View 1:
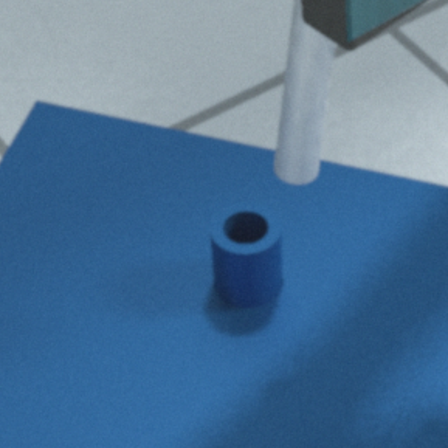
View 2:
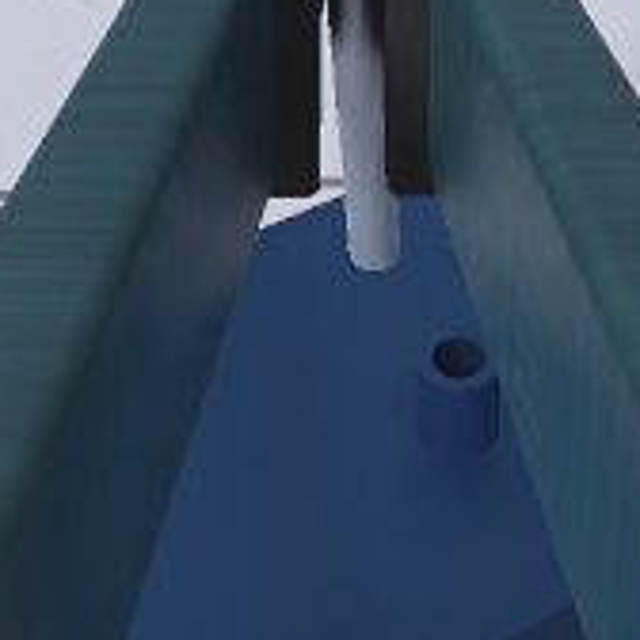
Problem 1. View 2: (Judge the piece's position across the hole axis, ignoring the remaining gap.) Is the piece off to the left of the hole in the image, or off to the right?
It's off to the left.
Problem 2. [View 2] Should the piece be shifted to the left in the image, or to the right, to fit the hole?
It should be shifted to the right.
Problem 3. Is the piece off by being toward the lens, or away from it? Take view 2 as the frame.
Toward the lens, 0.9 mm.
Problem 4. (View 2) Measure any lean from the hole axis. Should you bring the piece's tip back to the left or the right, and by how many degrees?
The left, 2°
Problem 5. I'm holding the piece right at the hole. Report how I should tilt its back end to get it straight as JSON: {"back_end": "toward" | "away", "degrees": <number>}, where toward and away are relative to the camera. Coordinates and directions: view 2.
{"back_end": "away", "degrees": 6}
